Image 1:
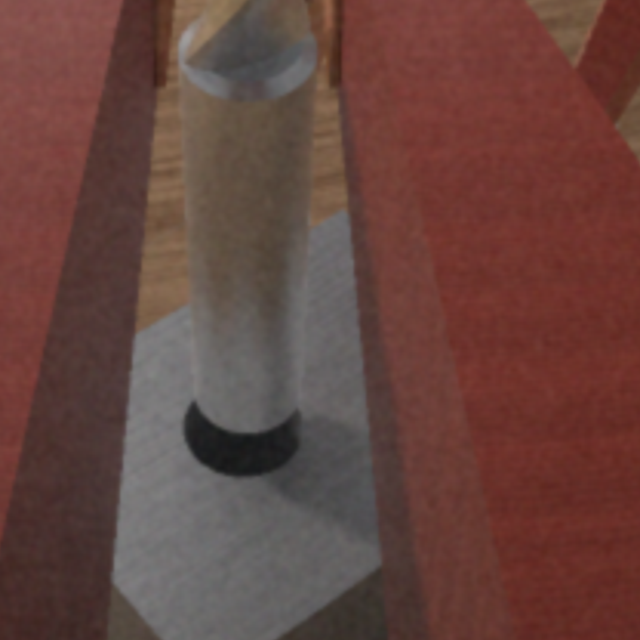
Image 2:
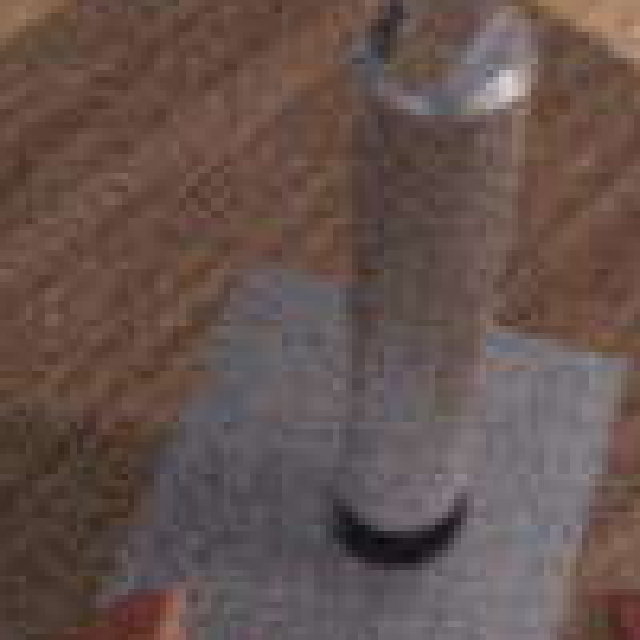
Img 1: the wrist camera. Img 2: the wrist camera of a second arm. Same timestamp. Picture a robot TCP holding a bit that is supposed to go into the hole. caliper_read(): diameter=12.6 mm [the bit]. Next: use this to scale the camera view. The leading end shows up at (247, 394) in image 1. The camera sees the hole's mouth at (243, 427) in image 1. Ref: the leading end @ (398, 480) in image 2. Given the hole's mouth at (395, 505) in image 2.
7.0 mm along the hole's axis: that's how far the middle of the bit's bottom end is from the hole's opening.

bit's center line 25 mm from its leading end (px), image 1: (247, 275)
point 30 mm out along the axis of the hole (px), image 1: (244, 291)
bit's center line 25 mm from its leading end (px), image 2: (414, 338)
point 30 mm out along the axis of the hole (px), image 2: (411, 343)
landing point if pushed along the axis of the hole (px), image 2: (395, 513)
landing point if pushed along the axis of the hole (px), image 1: (247, 422)

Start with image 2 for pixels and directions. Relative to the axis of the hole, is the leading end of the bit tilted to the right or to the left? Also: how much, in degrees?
0.3 degrees left

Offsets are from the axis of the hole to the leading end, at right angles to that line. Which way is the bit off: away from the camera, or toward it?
toward

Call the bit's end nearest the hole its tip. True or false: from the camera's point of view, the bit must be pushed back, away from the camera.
True

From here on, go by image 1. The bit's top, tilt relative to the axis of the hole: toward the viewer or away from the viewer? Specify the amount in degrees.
0.1 degrees away

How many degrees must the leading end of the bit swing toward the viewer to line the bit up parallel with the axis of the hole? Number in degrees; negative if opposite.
-0.1

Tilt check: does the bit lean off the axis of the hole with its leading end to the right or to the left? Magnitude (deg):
0.3 degrees right
